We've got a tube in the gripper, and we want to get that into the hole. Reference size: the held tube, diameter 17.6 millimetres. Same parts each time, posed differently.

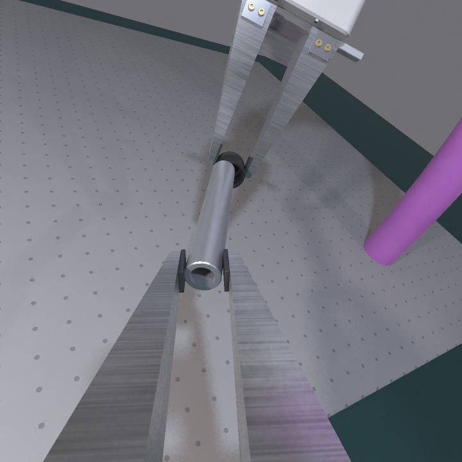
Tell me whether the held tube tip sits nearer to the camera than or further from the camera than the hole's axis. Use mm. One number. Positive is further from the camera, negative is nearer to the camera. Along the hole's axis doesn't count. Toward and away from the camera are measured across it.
-9.4
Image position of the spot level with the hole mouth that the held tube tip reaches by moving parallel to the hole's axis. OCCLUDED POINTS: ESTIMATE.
[223, 165]
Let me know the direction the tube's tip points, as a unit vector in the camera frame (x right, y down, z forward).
[0.06, -0.55, 0.83]

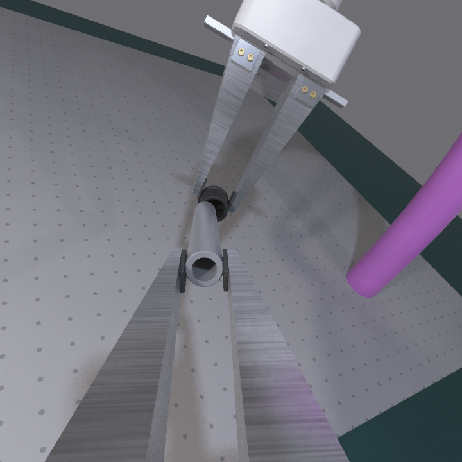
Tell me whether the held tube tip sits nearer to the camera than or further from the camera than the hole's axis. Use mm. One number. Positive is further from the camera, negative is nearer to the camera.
-0.2
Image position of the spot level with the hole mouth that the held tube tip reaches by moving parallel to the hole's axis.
[205, 210]
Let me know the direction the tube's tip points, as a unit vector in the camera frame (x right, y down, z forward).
[-0.08, -0.27, 0.96]

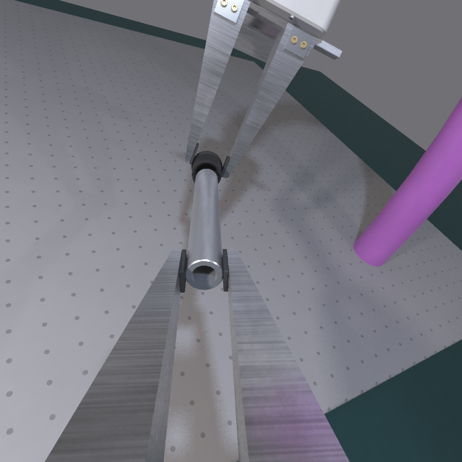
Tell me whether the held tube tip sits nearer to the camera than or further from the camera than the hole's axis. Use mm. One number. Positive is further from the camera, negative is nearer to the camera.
0.0
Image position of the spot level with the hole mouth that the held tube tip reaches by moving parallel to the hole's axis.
[206, 175]
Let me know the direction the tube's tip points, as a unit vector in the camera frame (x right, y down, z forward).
[-0.06, -0.50, 0.86]

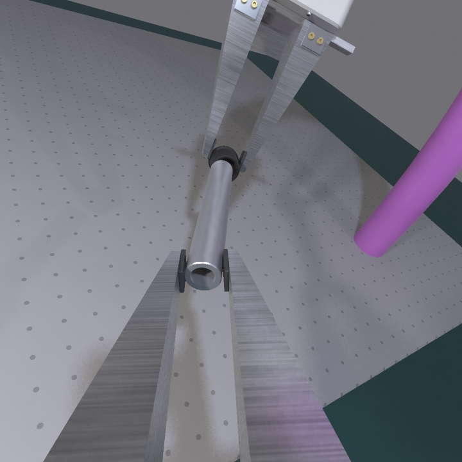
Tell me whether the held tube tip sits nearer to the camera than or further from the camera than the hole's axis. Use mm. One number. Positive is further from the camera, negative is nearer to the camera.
-5.7
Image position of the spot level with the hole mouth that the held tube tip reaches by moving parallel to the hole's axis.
[220, 164]
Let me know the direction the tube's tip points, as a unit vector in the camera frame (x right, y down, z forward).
[0.04, -0.55, 0.83]

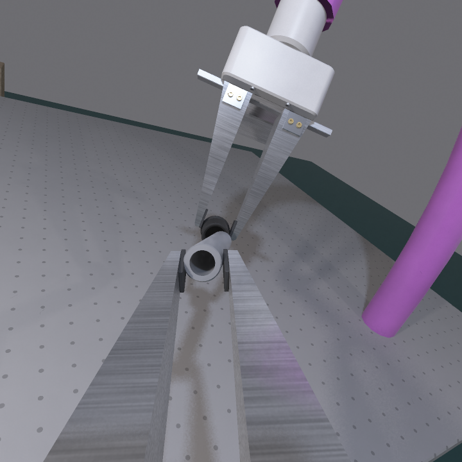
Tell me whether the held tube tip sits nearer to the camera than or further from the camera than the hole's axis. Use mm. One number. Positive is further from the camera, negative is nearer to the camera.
2.1
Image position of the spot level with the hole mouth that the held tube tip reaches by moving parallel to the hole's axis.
[220, 238]
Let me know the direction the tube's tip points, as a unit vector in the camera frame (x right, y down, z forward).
[0.04, -0.04, 1.00]

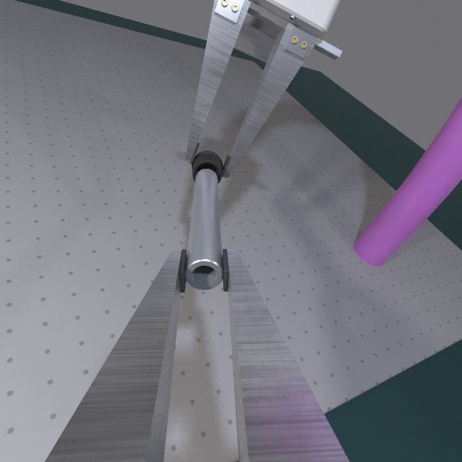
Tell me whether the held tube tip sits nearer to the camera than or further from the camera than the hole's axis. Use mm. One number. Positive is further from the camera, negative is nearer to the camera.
0.0
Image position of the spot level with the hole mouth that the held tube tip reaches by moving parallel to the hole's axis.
[206, 175]
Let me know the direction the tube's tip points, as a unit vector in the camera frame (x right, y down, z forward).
[-0.06, -0.50, 0.86]

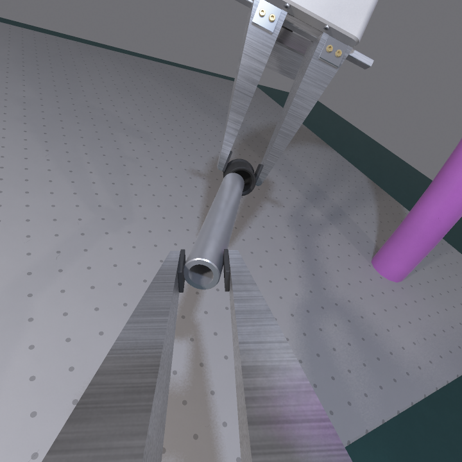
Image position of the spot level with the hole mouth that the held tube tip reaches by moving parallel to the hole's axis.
[233, 182]
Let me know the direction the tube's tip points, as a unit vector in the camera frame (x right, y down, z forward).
[0.13, -0.47, 0.87]
